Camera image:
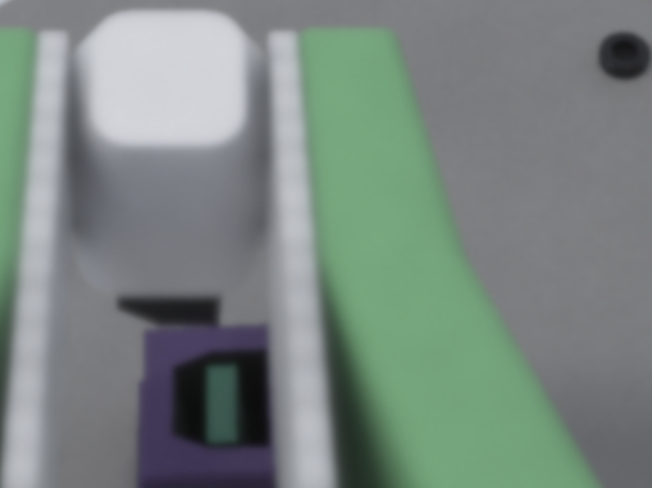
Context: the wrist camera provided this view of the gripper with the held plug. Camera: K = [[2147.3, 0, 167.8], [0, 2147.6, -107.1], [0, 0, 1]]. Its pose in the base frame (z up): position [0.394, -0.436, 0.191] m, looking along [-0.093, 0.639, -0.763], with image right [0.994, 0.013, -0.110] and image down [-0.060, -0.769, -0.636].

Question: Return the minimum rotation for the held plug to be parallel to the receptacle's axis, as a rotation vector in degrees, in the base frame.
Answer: [-11, -6, 0]
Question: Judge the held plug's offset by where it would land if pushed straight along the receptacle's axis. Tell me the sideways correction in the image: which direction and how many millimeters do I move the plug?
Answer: Right, 1.9 mm
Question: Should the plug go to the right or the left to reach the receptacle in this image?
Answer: The right
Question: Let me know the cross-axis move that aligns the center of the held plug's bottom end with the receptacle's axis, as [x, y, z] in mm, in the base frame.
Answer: [2.3, -1.9, 0.0]
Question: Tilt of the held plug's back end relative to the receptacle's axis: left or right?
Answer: right
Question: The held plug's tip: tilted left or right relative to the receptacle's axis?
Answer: left
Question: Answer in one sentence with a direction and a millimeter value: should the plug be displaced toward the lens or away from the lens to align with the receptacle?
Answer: It should be displaced 2.3 mm toward the lens.
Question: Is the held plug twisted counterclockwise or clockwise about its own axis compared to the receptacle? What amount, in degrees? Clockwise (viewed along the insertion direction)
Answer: 0°
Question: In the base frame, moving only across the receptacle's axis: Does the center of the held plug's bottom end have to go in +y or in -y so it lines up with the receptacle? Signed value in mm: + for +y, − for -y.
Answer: -1.9
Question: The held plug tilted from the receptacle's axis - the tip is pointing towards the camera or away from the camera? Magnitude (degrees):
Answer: away, 12°
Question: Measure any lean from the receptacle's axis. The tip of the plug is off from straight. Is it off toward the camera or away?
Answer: away
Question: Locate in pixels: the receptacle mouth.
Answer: (220, 398)
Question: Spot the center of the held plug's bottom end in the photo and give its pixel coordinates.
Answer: (168, 273)
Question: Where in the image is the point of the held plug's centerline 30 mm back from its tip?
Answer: (168, 111)
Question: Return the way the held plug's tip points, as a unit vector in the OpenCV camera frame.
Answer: [0.00, 0.48, 0.88]
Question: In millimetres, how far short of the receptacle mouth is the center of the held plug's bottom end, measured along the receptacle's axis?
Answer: 16.4 mm
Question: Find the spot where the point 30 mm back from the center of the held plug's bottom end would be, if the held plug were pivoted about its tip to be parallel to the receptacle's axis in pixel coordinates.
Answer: (115, 30)
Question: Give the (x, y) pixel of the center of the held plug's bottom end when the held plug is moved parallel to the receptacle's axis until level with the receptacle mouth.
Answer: (191, 377)
